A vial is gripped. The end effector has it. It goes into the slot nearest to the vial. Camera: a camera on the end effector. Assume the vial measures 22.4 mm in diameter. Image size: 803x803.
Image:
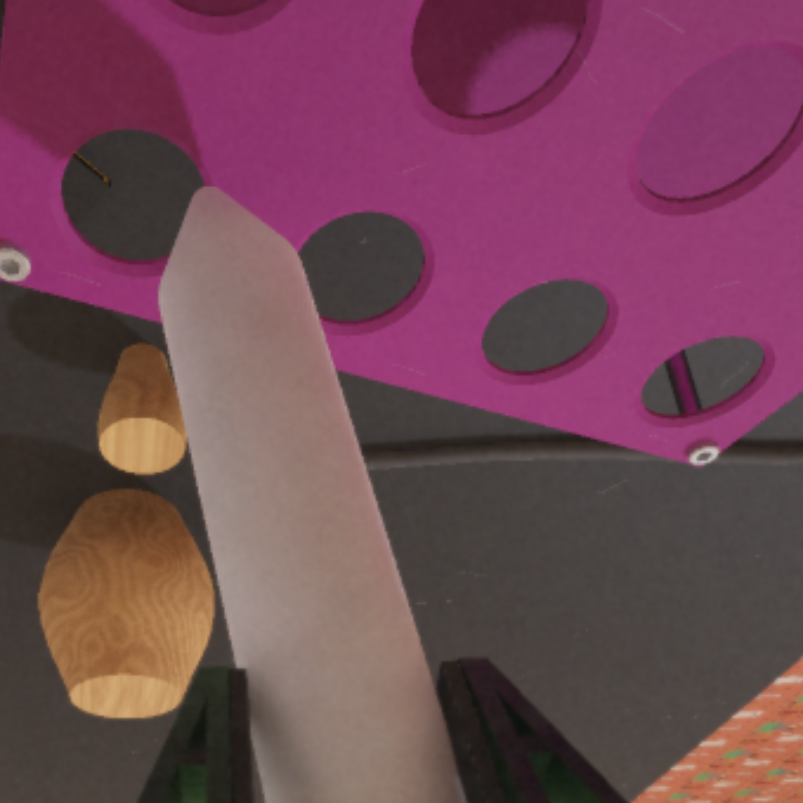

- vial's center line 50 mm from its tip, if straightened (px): (215, 454)
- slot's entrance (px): (134, 207)
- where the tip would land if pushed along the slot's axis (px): (207, 184)

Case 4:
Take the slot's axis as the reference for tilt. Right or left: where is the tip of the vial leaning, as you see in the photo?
left

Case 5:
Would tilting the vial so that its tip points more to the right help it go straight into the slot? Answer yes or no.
yes
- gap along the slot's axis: 4.4 mm
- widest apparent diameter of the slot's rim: 149 px
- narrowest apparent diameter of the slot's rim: 132 px
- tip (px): (208, 202)

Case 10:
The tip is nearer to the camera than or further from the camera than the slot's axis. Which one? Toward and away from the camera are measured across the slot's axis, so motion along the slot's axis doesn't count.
nearer

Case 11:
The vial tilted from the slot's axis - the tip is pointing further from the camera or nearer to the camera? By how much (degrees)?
further, 1.2°
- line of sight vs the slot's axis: 37.2°
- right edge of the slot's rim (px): (207, 210)
